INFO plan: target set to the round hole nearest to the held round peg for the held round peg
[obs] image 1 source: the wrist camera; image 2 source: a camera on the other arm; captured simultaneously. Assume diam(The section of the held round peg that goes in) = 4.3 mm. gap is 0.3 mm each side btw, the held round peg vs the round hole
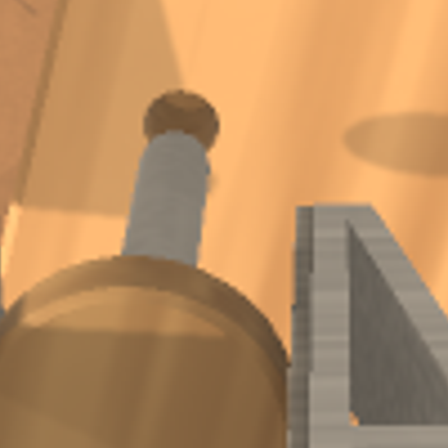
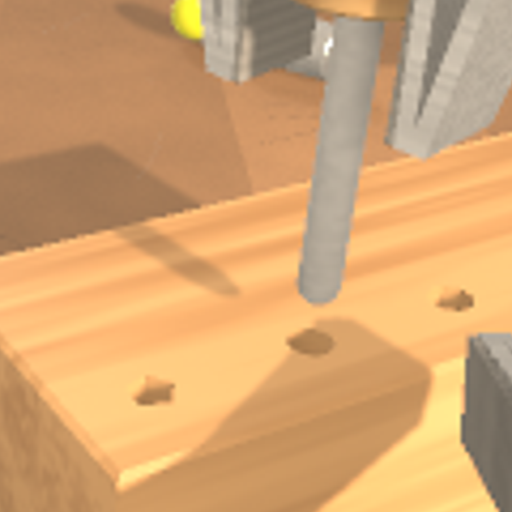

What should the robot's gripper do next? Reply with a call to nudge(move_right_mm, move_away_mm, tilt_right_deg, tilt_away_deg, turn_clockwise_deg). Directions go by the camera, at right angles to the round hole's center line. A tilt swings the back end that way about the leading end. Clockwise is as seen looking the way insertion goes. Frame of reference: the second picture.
nudge(0.0, 0.0, 0, 0, 0)
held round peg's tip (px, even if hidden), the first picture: [176, 154]
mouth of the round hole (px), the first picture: [181, 126]
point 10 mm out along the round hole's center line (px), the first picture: [171, 187]
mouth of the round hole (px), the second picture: [310, 341]
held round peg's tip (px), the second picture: [316, 301]
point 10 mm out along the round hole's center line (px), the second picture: [323, 255]
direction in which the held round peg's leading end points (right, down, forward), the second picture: [-0.05, 0.86, 0.51]
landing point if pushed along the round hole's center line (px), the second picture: [310, 341]
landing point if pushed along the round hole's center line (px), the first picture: [181, 126]
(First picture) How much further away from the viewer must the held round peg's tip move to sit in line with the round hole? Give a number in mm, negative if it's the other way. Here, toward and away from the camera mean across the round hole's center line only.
0.0
